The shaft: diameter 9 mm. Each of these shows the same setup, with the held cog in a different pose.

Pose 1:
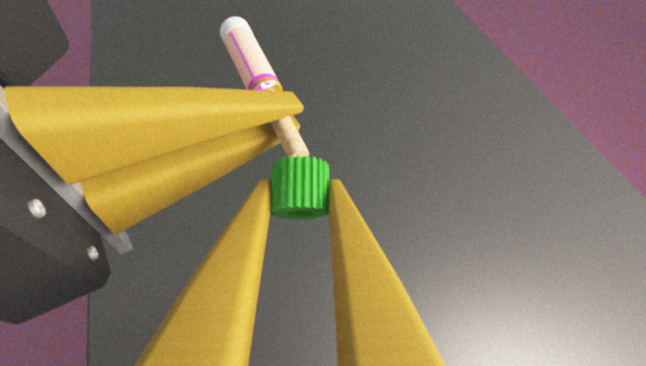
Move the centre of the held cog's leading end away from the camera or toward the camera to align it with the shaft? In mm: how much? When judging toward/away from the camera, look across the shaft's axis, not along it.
Away, 4 mm
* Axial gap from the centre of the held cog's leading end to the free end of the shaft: 6 mm

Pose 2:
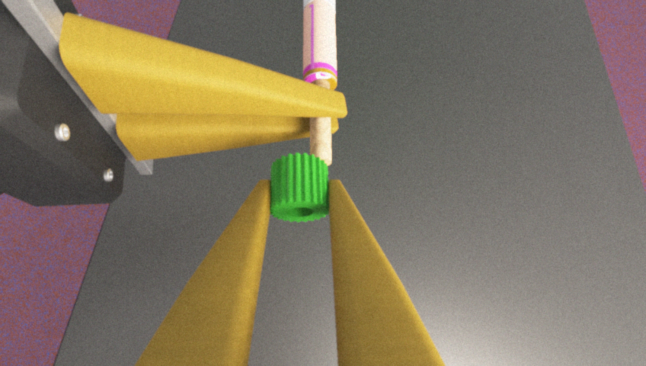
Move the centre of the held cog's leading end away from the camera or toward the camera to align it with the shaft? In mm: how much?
Away, 1 mm
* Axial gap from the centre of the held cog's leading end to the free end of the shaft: 3 mm

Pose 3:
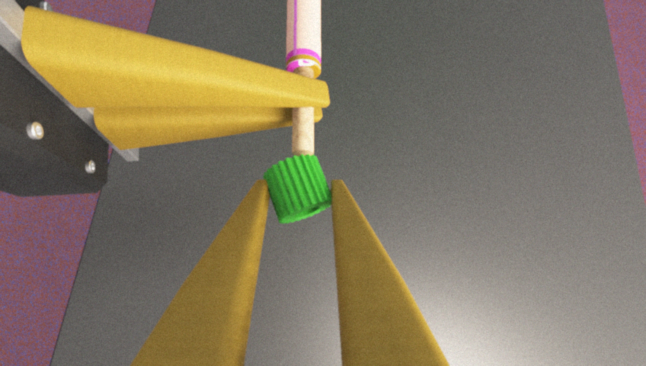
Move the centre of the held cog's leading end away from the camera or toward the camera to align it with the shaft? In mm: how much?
Away, 1 mm
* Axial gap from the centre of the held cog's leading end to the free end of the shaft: 7 mm

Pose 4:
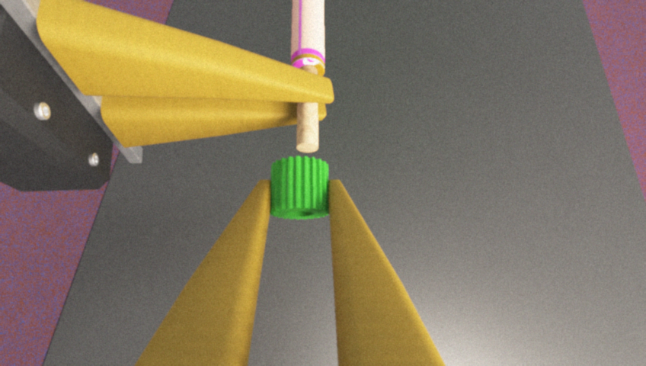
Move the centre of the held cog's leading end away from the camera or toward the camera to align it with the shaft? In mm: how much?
0 mm
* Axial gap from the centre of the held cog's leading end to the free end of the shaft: 8 mm

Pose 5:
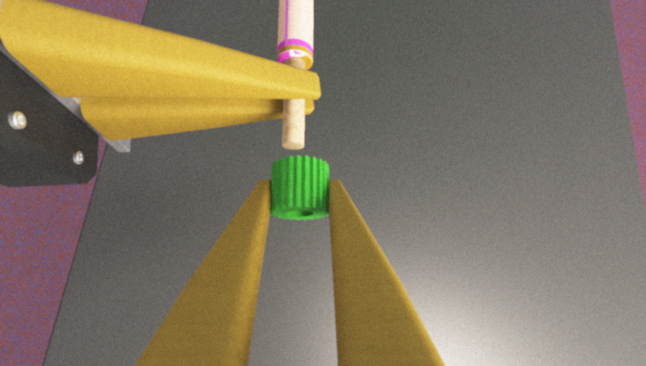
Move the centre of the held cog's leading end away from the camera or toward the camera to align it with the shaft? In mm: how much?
0 mm
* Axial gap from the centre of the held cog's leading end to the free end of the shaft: 9 mm

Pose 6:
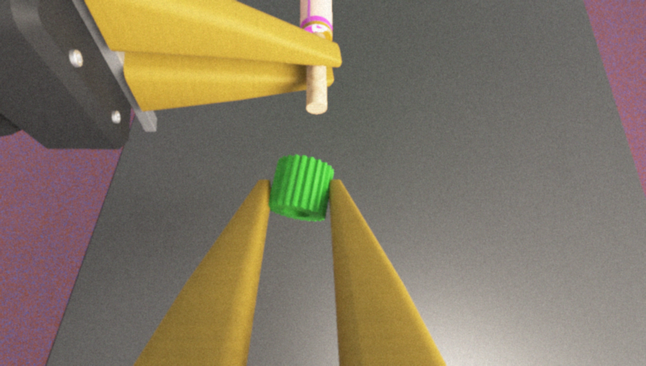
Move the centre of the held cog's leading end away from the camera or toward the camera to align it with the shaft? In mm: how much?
Away, 1 mm
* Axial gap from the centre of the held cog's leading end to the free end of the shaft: 28 mm

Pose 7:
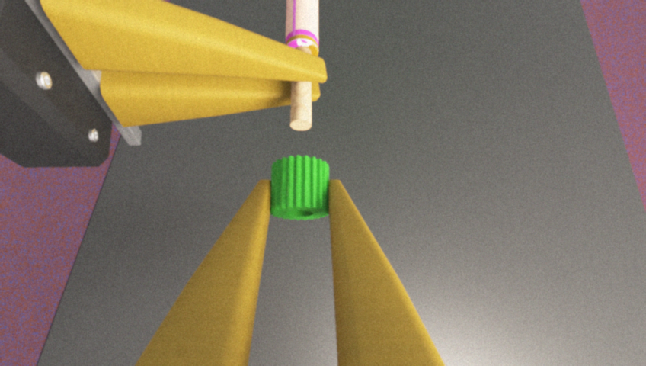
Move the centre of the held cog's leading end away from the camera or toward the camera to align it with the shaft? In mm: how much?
0 mm
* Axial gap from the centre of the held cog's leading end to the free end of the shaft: 19 mm

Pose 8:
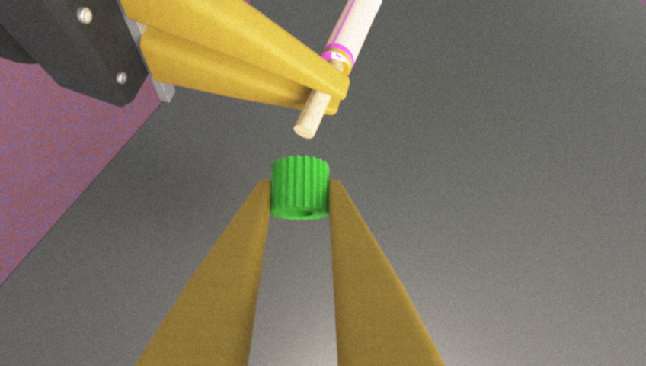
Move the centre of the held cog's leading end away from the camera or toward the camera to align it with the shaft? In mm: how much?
Away, 2 mm
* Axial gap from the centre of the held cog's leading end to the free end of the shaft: 16 mm
